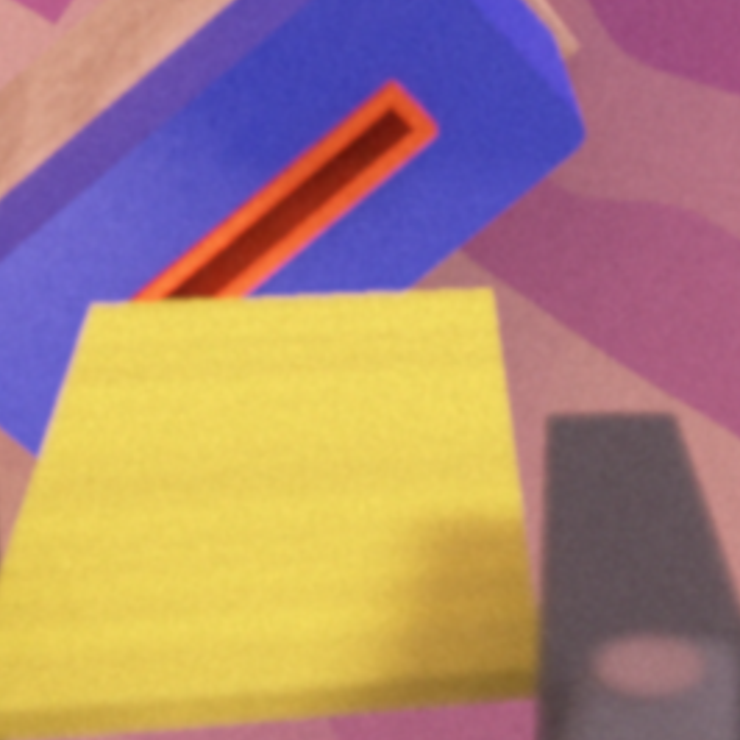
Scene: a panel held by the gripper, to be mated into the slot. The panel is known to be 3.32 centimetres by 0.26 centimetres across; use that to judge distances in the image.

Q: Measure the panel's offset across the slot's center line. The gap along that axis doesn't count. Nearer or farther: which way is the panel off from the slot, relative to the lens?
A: Nearer

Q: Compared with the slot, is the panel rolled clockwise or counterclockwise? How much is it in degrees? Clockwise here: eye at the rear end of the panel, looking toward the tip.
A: 41° clockwise

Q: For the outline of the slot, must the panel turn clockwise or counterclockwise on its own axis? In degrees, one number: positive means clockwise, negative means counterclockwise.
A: -41

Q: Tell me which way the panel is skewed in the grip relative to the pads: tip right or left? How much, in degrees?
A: 6° left

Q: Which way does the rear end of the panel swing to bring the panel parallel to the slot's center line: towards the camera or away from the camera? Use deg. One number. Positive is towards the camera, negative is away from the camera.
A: 0
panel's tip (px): [296, 309]
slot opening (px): [273, 228]
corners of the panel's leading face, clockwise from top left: [92, 303], [491, 288], [491, 315], [94, 331]
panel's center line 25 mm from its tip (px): [281, 464]
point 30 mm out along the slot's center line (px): [254, 372]
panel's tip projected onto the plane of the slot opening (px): [305, 199]
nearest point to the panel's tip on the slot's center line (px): [258, 342]
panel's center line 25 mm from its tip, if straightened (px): [283, 462]
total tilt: 0°
